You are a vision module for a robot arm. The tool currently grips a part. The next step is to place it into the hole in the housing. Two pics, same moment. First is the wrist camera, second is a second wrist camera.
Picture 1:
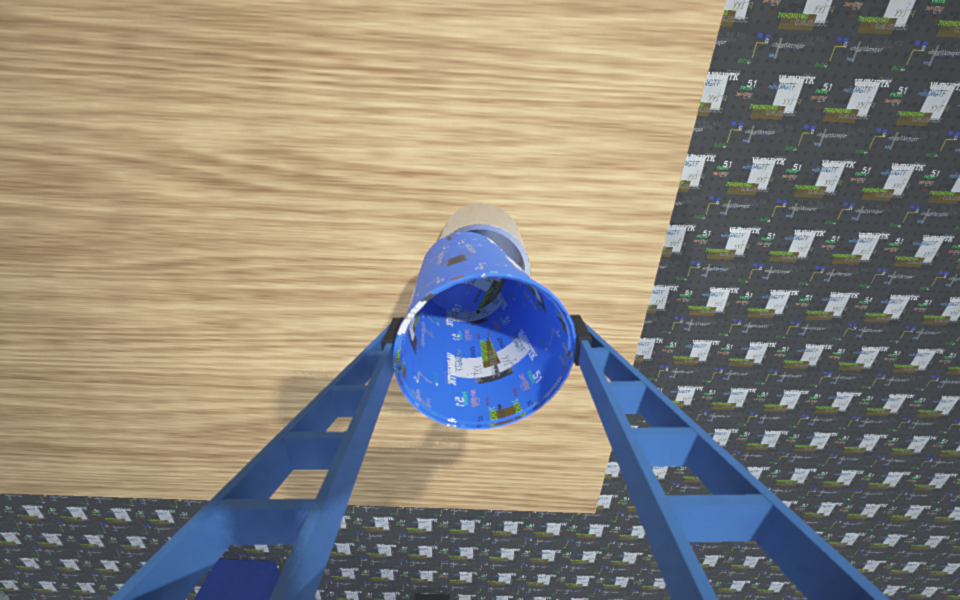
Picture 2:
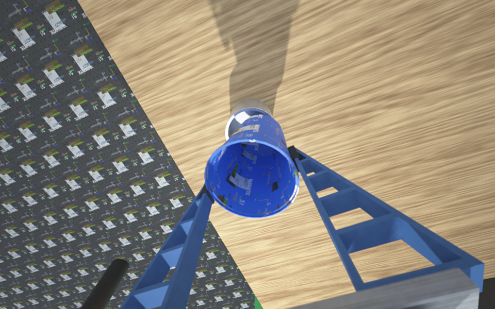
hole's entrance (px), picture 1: [480, 273]
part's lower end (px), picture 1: [464, 274]
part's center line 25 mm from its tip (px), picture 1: [468, 290]
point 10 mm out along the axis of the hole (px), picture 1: [480, 279]
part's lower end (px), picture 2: [260, 136]
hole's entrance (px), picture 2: [251, 133]
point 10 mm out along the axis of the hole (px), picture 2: [251, 136]
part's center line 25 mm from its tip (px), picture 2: [258, 145]
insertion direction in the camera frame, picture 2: [0.01, -0.42, 0.91]
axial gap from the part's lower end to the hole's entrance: 11.8 mm
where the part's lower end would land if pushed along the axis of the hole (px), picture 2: [259, 133]
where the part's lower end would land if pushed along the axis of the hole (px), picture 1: [465, 267]
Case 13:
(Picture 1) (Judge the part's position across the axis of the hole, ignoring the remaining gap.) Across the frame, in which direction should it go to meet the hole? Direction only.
right
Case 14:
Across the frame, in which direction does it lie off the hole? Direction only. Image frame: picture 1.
left
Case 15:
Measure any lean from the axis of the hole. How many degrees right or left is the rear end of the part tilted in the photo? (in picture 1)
8° right.
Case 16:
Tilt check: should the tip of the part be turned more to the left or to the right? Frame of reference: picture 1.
right
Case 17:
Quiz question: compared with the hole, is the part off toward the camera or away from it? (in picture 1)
Toward it
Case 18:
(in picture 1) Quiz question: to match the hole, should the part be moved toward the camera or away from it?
Away from it
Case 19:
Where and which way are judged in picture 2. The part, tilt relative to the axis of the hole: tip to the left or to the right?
right
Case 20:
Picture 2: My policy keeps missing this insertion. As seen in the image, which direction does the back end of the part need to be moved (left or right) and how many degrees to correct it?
Right, 8 degrees
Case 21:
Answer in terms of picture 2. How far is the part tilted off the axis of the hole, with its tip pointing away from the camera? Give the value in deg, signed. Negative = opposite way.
-2
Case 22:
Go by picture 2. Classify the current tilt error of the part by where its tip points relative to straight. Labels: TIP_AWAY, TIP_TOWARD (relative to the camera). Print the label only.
TIP_TOWARD
